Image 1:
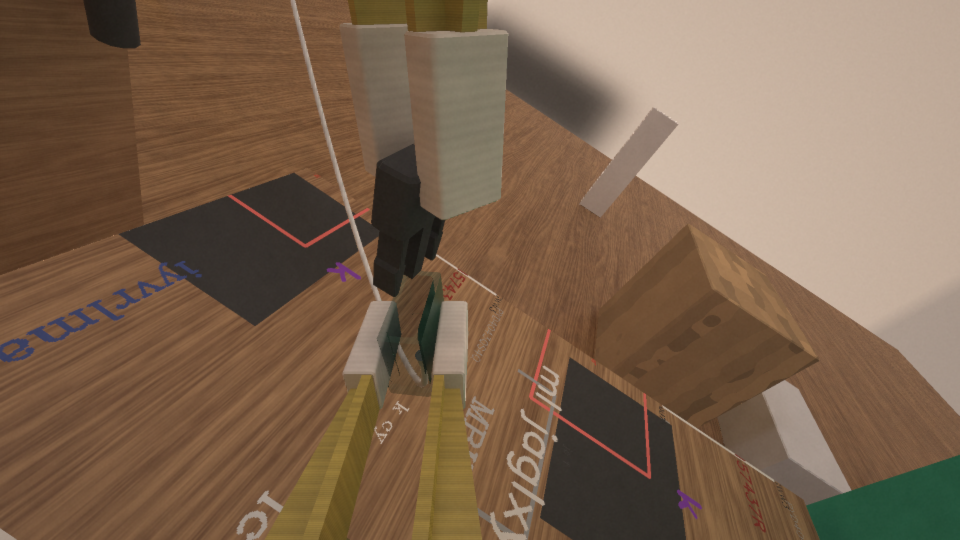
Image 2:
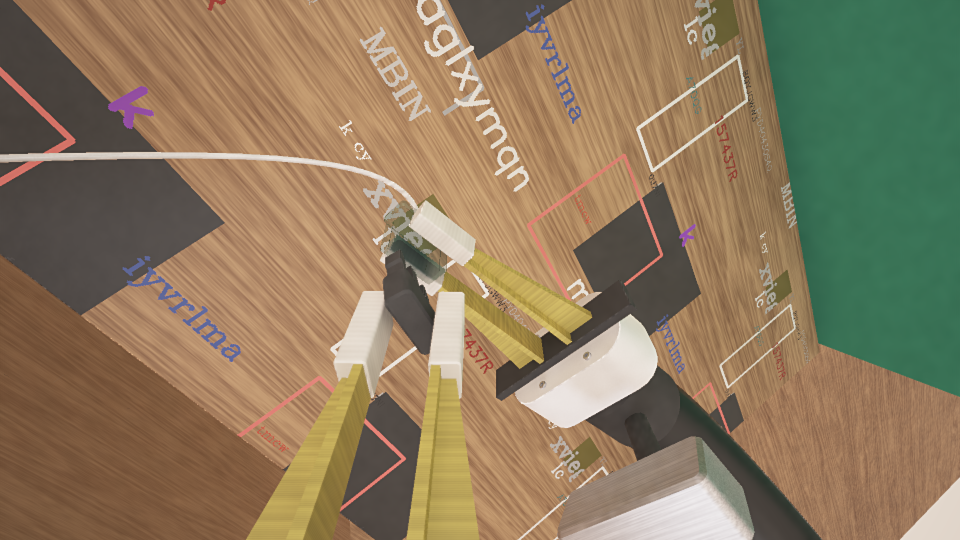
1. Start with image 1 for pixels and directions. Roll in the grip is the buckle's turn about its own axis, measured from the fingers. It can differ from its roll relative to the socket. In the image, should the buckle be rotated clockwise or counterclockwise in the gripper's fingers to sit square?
clockwise

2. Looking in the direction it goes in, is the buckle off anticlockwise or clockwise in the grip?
anticlockwise

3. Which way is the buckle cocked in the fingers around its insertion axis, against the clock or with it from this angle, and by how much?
Against the clock, 25°

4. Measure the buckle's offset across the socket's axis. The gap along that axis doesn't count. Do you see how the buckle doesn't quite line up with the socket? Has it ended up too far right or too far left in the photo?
It's ended up too far right.

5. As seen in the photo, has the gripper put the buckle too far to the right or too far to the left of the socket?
It has put it too far to the right.

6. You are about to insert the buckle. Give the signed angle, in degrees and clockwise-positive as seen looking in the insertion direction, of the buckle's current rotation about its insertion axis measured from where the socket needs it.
+20°

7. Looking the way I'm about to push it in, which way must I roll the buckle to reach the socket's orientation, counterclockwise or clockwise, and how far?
Counterclockwise, 20°.

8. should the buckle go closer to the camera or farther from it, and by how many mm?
closer to the camera, 3 mm

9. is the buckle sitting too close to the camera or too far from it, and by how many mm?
too far from the camera, 3 mm

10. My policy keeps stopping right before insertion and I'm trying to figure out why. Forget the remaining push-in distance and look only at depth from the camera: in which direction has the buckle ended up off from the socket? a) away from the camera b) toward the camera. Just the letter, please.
a

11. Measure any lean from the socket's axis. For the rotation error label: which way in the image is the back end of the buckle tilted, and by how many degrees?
Right, 16°

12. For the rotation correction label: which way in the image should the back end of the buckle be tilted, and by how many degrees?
Left, 16°

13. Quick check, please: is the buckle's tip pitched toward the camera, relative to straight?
No
